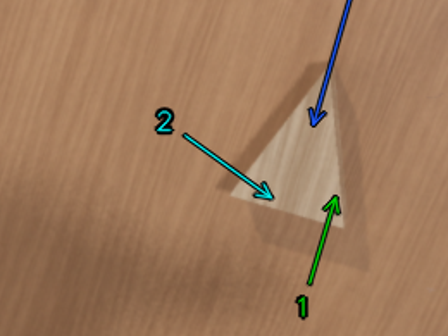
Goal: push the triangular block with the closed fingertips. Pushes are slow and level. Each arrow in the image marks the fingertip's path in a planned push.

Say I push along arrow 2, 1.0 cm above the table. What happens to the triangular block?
It slides, and turns counterclockwise by about 40° (seen from above).

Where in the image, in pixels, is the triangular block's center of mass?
[303, 158]

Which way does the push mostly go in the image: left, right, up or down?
right

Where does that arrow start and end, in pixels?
From [184, 135] to [270, 197]
